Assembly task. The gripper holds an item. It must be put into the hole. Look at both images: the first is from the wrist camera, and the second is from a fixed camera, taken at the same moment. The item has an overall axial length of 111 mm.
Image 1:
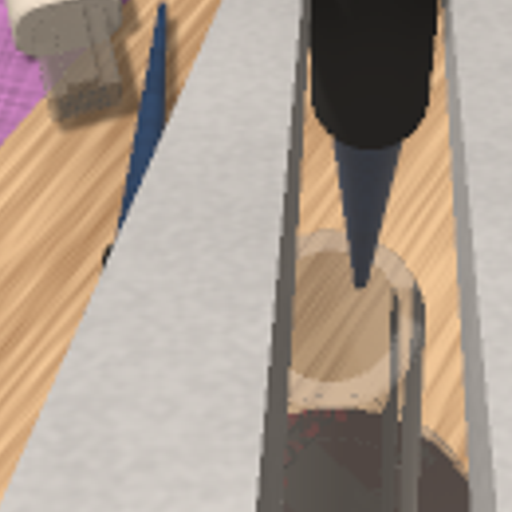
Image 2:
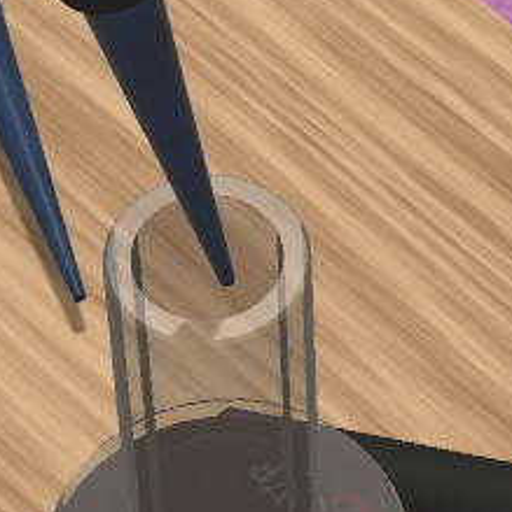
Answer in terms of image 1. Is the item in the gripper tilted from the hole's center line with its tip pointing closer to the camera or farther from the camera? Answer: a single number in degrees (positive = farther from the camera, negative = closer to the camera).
10
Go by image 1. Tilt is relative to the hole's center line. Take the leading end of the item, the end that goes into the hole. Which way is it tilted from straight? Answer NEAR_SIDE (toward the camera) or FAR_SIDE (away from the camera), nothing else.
FAR_SIDE
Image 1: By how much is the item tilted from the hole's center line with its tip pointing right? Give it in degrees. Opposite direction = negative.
-1
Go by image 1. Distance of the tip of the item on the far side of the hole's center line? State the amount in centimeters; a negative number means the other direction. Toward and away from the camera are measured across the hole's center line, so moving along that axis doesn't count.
0.3
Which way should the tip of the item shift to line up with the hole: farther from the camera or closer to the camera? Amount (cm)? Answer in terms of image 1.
0.3 cm closer
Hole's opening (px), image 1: (331, 314)
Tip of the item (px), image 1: (360, 282)
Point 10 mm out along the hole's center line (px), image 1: (330, 261)
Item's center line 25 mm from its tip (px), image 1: (365, 186)
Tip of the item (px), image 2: (227, 279)
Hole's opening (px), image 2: (206, 256)
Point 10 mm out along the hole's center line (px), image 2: (202, 193)
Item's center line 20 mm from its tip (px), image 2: (178, 148)
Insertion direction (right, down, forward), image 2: [0.02, 0.56, 0.83]
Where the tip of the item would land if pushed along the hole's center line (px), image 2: (228, 288)
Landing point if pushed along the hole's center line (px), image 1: (360, 289)
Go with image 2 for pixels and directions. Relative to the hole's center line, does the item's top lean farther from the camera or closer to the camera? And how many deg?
2° farther
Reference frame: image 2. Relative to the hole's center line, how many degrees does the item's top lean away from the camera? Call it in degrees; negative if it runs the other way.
2
